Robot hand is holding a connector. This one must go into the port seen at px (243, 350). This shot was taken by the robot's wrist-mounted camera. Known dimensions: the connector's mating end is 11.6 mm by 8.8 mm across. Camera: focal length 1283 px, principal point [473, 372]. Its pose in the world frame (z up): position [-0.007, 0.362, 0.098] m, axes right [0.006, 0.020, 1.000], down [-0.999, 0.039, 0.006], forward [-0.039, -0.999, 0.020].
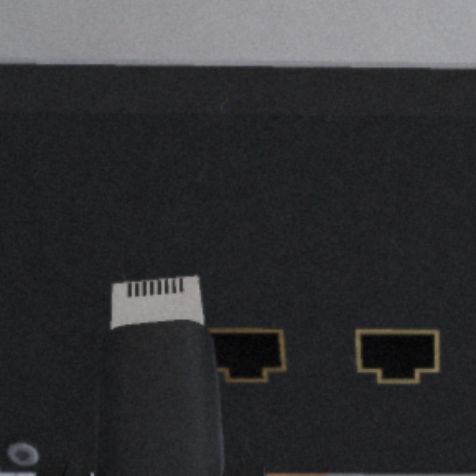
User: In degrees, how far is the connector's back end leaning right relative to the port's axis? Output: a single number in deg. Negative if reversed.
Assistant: 11
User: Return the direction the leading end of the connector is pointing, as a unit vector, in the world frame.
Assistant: [0.58, -0.80, -0.19]
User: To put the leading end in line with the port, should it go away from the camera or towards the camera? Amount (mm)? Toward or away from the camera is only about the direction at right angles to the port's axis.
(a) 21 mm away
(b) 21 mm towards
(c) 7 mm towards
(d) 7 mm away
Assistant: a
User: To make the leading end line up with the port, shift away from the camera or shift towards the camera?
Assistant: Away
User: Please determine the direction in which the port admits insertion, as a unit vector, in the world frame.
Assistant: [0.57, -0.82, 0.00]
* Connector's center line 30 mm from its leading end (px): [161, 435]
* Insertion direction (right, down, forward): [-0.01, -0.60, 0.80]
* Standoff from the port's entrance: 22 mm
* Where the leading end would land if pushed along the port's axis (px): [184, 220]
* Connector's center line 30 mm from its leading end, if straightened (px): [113, 433]
